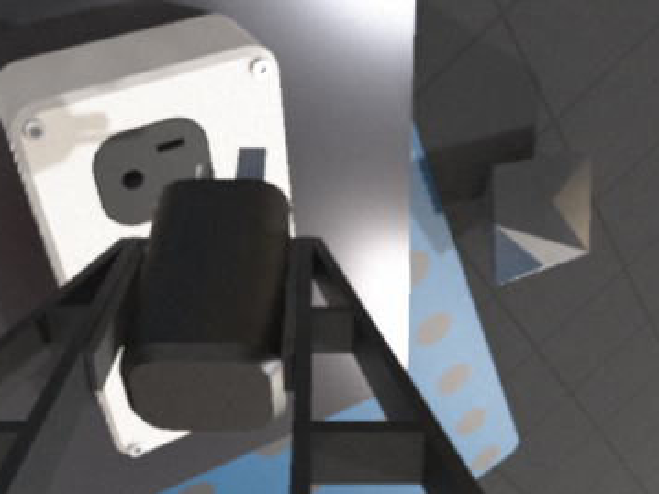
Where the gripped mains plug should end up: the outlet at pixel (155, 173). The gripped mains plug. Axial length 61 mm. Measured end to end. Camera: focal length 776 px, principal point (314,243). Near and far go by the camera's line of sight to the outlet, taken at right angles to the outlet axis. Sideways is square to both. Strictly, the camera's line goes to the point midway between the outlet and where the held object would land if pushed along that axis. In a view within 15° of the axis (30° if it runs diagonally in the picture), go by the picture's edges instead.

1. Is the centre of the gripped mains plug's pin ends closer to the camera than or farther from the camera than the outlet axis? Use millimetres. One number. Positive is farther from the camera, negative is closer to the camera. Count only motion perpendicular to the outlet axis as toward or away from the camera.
-5

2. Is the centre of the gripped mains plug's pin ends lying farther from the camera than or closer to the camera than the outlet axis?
closer

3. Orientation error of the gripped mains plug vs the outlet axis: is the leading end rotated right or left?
right

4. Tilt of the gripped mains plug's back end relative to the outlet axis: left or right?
left

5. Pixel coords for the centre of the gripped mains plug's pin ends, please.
(231,171)

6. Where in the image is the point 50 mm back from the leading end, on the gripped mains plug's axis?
(209,345)

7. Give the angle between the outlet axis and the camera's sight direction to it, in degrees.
33°

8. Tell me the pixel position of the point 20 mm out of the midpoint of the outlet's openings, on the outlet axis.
(182,213)

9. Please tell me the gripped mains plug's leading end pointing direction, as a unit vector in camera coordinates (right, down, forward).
[0.00, -0.68, 0.73]

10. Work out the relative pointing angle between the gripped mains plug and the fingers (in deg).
19°

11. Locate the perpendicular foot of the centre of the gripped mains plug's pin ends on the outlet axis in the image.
(189,223)

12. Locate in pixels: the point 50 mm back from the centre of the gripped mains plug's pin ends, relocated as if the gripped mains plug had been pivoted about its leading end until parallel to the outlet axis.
(338,301)

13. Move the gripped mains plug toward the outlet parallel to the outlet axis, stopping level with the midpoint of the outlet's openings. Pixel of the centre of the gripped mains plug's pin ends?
(194,125)
